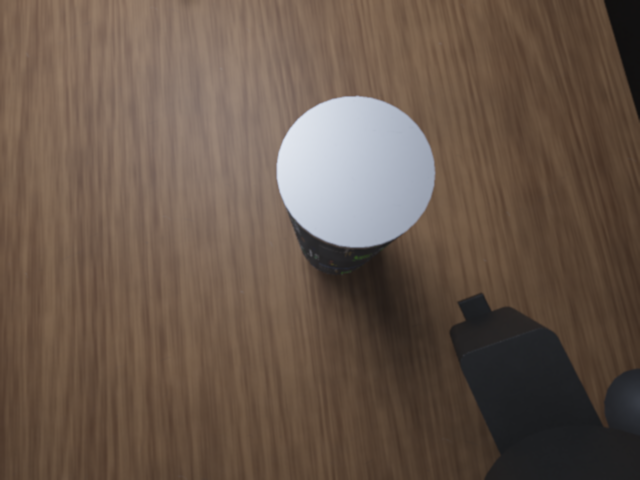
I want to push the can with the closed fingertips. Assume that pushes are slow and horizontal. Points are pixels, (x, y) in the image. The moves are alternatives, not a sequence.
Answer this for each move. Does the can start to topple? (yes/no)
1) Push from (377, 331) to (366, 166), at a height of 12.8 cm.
yes
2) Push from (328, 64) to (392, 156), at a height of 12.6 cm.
yes
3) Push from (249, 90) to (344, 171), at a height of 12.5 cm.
yes
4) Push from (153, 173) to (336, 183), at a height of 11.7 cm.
yes
